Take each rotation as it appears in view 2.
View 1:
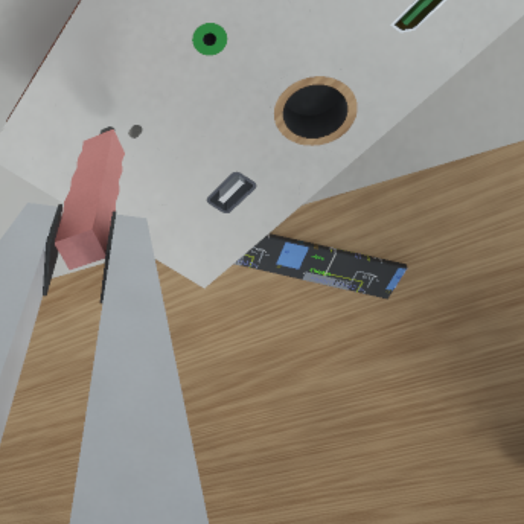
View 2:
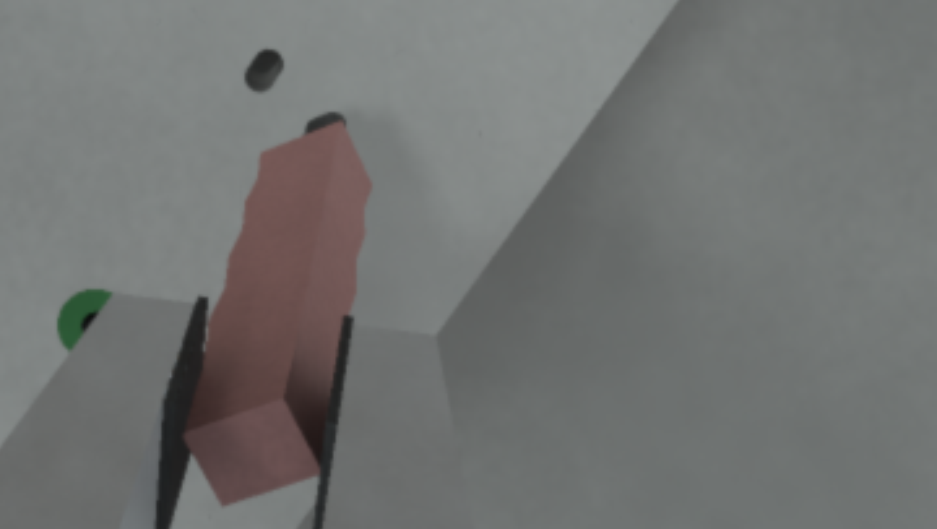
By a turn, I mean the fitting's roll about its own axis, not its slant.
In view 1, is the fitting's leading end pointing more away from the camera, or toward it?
away
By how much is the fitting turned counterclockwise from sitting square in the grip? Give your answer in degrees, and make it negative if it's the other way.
30.3
